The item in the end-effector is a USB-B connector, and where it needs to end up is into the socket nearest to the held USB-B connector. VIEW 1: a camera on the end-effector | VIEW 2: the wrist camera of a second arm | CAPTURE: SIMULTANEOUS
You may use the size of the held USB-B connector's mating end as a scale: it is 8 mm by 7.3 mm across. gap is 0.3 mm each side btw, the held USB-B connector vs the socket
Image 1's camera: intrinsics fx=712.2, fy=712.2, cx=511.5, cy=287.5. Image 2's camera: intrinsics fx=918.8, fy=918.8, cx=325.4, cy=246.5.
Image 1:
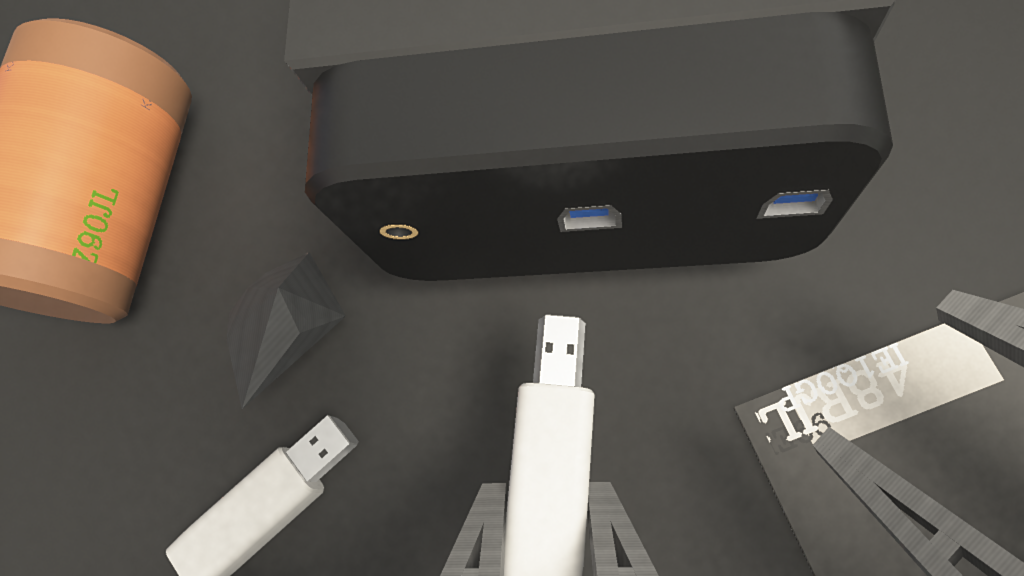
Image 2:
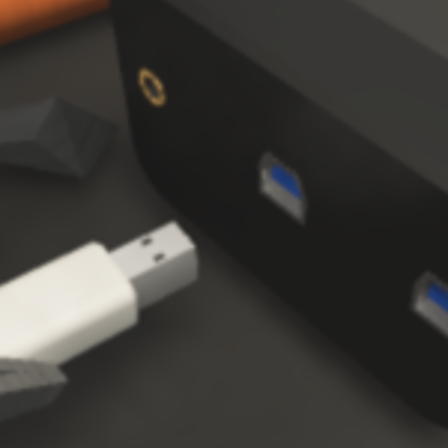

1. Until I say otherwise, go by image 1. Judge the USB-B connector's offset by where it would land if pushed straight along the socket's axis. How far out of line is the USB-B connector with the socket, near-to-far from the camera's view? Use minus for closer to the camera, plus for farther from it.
+8 mm
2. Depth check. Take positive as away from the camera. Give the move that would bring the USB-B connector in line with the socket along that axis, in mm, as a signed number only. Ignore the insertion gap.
-8
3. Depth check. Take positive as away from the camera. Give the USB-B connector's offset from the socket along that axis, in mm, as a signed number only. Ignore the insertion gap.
+8
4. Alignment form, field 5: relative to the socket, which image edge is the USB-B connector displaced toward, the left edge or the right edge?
Left edge
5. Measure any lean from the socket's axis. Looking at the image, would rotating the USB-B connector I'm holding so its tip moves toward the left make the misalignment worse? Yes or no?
No
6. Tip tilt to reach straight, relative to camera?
2° toward the camera.
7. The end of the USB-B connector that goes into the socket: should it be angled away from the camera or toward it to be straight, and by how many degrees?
Toward the camera, 2°
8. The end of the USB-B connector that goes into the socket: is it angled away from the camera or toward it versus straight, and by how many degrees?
Away from the camera, 2°
